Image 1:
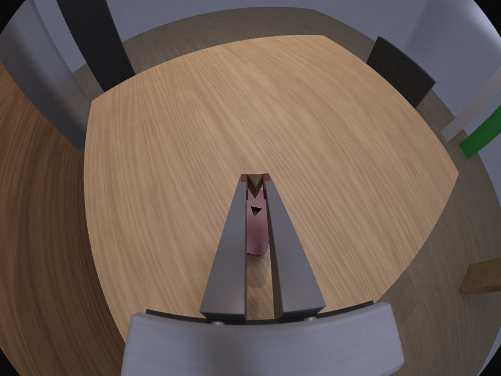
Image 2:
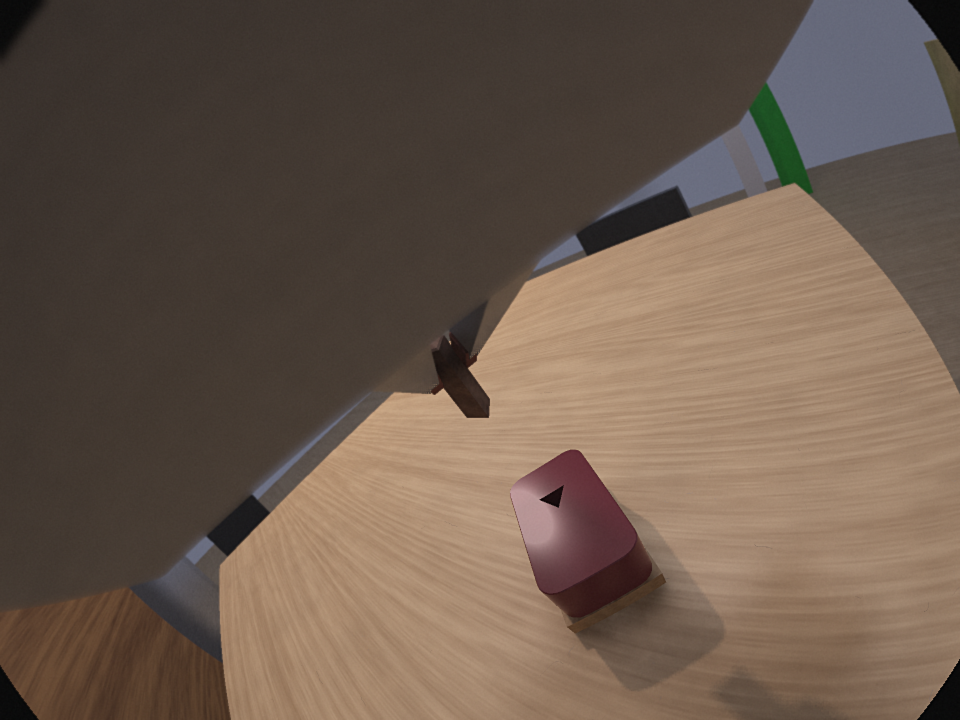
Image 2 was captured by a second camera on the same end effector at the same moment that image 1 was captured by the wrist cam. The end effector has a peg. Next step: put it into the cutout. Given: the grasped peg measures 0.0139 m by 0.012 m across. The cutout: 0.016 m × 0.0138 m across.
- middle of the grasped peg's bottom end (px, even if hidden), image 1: x=254, y=191
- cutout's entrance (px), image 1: x=255, y=210
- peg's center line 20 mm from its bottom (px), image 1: x=255, y=185
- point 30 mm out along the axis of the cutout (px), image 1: x=256, y=203
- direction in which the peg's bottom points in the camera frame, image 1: [0.02, 0.26, 0.97]
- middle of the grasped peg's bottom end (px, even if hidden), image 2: x=482, y=412
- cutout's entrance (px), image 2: x=553, y=497
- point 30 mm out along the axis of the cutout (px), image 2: x=527, y=460
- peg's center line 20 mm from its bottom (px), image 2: x=458, y=380
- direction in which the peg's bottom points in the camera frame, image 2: [0.52, 0.75, 0.41]
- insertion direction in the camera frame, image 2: [0.54, 0.79, 0.29]
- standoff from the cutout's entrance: 64.5 mm
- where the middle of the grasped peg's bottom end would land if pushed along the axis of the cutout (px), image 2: x=546, y=500
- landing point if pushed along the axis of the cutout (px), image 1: x=252, y=209
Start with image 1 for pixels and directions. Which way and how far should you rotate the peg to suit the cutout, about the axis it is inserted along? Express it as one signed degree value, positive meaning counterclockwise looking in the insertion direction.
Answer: -15°
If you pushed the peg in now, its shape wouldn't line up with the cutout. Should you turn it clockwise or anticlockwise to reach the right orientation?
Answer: Turn it clockwise.
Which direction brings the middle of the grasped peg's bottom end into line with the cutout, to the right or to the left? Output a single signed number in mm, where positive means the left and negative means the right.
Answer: -4.1
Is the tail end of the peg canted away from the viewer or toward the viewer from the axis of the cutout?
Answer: toward
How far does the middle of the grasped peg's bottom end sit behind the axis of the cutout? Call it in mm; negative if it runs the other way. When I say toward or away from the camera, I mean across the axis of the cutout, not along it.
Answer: +0.9
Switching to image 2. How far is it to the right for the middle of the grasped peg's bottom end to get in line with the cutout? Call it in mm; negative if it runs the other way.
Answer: +4.1
